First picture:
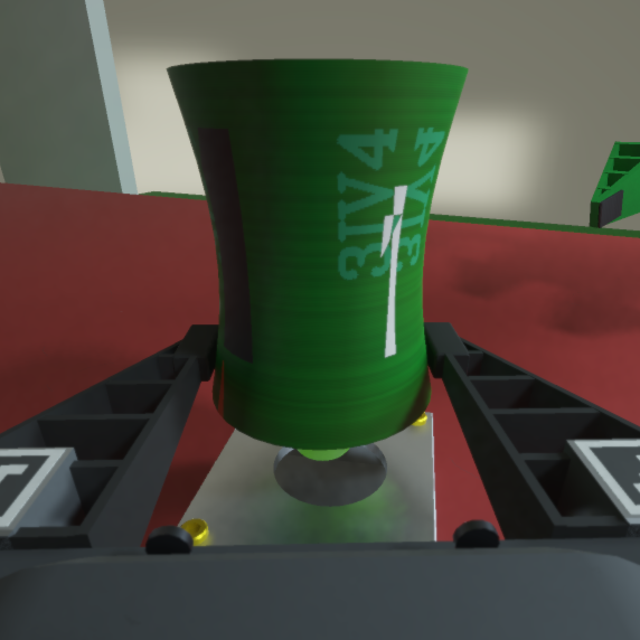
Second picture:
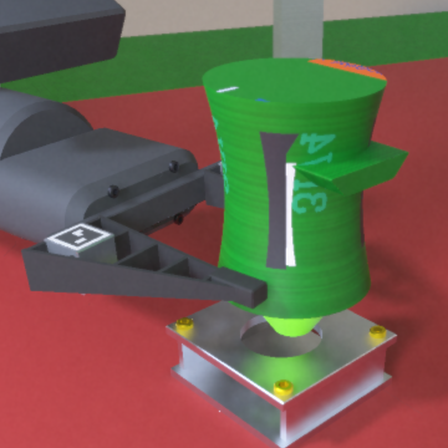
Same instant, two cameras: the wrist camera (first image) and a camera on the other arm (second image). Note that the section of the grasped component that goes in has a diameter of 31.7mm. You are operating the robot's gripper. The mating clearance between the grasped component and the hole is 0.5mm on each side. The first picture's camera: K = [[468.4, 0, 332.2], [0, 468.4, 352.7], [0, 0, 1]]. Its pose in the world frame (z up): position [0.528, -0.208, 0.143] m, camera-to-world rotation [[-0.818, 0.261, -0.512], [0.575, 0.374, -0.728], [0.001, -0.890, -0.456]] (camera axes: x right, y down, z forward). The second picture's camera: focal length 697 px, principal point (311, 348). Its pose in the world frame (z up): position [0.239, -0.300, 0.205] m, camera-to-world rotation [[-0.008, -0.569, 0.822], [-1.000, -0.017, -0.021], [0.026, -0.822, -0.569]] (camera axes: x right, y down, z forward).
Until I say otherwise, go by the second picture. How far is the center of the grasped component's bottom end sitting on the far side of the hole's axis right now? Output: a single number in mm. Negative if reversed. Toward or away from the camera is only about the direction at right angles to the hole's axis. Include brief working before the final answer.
The second picture: tip at (293, 325), hole at (281, 333)
The first picture: tip at (323, 443), hole at (330, 464)
Let g be the gap along the axis, d the offset away from the second picture's camera, and s the offset to the right in the second picture
s ≈ 4.6 mm
In the second picture it looks 3.1 mm out along the axis: 0.83 g + 0.55 d - 0.01 s = 3.1
In the first picture it looks 5.9 mm out along the axis: 0.76 g - 0.38 d + 0.53 s = 5.9
Solving: g = 4.2 mm, d = -0.7 mm
Answer: -0.7

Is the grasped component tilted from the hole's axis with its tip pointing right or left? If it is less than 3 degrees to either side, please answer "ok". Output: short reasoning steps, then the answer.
Tip at (293, 325)
50 mm back along its center line: (293, 205)
If it were straight, that would be at (294, 205)
The difference has a component of 0.8 px left
At about 2.86 px/mm, that's 0.8 / 2.86 = 0.3 mm
Its top leans asin(0.3 / 50) = 0° that way
Answer: ok

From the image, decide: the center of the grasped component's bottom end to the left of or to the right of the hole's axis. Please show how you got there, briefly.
Tip at (293, 325), hole at (281, 333)
Gap along the axis ≈ 4.2 mm
Pushed straight in, it lands at (292, 334)
Its miss has a component of 11.7 px right
Scale that way ≈ 2.54 px/mm
Offset = 11.7 / 2.54 = 4.6 mm
Answer: Right
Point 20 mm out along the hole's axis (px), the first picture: (330, 405)
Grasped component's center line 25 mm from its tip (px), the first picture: (322, 368)
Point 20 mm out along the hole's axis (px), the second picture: (281, 289)
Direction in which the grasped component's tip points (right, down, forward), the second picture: [-0.02, 0.83, 0.56]
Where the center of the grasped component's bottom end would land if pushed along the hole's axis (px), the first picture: (323, 454)
